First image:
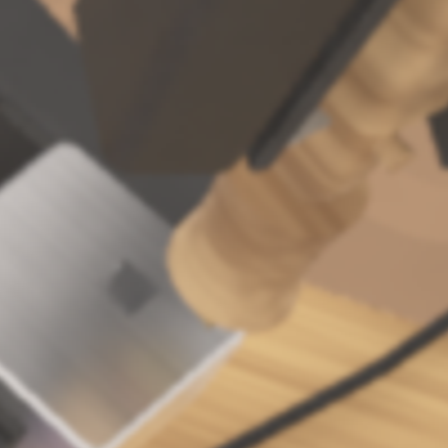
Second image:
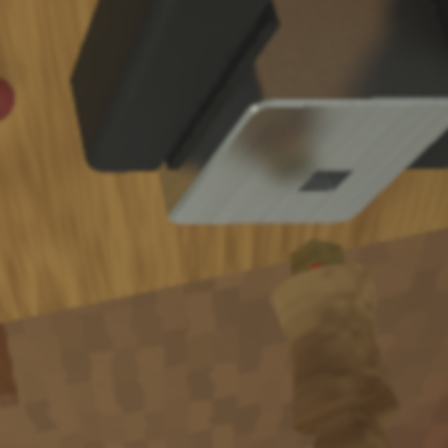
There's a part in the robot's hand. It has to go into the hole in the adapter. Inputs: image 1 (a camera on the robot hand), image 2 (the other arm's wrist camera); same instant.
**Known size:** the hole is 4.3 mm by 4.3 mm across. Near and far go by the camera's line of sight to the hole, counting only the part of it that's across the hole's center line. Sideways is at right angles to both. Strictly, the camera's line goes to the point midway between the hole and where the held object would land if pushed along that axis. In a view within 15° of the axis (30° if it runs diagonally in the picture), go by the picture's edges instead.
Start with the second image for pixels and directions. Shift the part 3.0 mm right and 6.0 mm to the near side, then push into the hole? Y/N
No. Swing the part's back end 4° right and 5° to the far side, pivoting on its tip. Twist it 13° counterclockwise, as seen from its back end. Then make that move, and slide it straight in.
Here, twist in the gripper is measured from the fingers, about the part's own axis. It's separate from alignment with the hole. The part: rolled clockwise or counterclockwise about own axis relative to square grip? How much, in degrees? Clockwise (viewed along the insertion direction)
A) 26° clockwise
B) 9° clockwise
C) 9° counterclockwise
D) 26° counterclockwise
D
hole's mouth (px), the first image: (127, 288)
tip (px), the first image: (213, 301)
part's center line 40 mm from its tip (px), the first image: (384, 34)
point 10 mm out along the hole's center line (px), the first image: (167, 229)
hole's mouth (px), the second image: (325, 181)
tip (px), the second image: (314, 249)
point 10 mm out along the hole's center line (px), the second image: (347, 255)
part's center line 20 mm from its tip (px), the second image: (341, 400)
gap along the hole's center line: 5.4 mm
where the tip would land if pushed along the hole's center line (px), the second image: (304, 210)
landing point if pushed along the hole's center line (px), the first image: (190, 331)
